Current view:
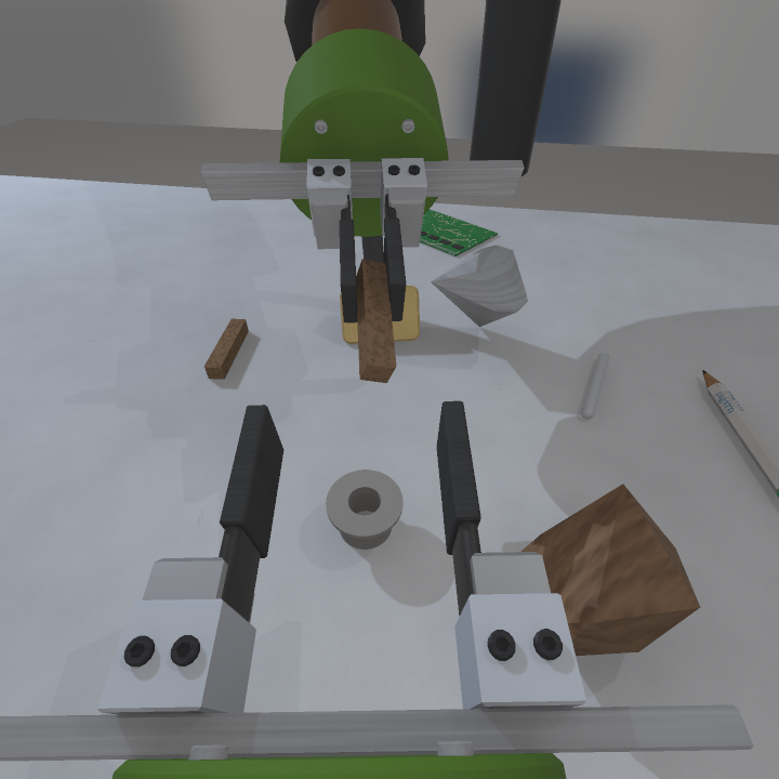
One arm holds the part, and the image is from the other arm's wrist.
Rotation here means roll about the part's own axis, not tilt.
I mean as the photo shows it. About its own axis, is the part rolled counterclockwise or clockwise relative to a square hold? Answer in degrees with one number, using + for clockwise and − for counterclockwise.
16.8
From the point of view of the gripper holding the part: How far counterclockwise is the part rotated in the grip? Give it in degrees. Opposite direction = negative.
16.8
